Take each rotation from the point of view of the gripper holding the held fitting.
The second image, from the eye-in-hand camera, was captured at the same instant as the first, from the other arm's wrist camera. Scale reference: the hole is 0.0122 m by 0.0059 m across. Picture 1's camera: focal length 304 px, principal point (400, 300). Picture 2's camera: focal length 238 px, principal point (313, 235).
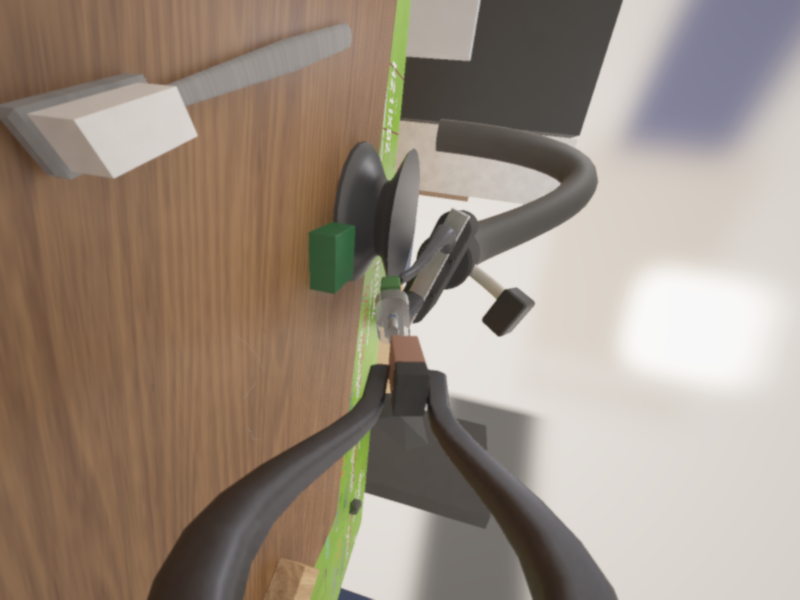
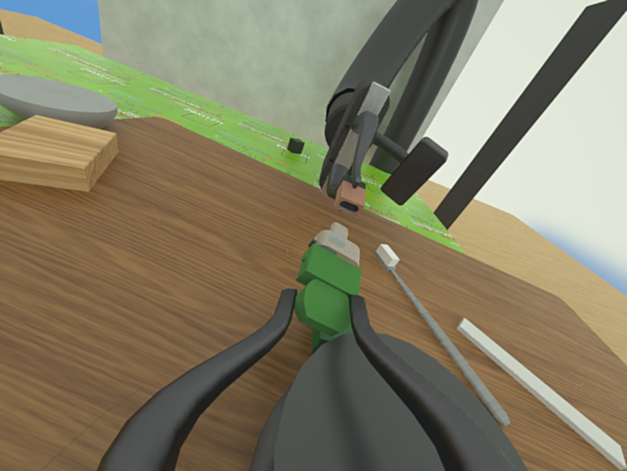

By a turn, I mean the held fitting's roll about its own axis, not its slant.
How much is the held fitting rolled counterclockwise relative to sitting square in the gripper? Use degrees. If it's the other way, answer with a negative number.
-28
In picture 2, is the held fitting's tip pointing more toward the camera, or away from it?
Away
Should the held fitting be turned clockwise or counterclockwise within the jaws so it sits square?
Counterclockwise
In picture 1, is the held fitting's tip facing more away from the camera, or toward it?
Toward
